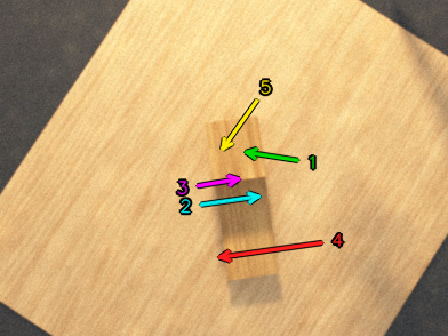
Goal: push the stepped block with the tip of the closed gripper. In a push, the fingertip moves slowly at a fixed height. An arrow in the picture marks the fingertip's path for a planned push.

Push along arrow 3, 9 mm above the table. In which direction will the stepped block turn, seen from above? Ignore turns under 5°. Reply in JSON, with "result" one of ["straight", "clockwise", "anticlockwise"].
{"result": "straight"}
